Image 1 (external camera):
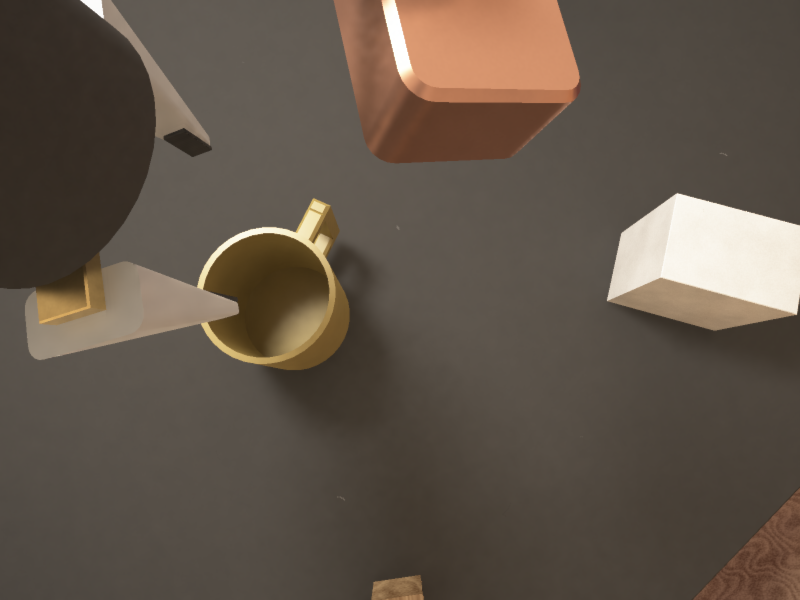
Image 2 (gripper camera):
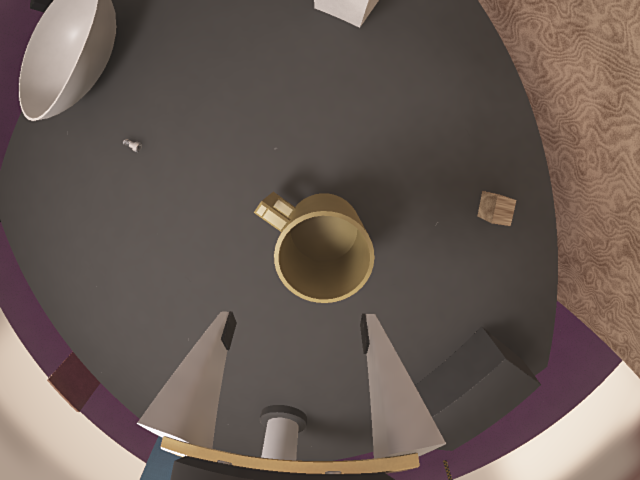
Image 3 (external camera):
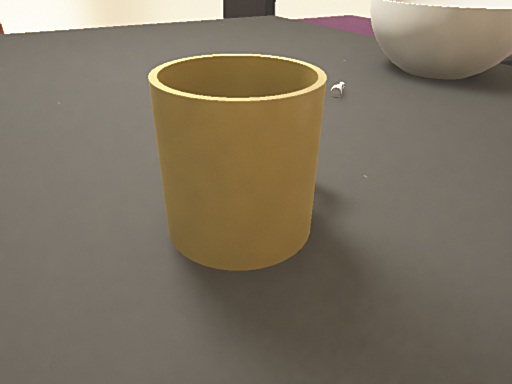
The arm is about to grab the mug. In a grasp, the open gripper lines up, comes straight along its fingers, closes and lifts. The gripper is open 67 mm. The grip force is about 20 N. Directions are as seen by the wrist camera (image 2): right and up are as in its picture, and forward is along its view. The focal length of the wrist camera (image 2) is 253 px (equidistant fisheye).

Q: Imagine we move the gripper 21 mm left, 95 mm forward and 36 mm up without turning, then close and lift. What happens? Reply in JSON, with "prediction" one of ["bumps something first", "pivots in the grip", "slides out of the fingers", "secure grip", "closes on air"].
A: {"prediction": "secure grip"}

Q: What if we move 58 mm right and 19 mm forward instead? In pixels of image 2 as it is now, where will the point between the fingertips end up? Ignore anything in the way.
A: [396, 307]

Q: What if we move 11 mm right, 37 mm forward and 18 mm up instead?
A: [318, 275]
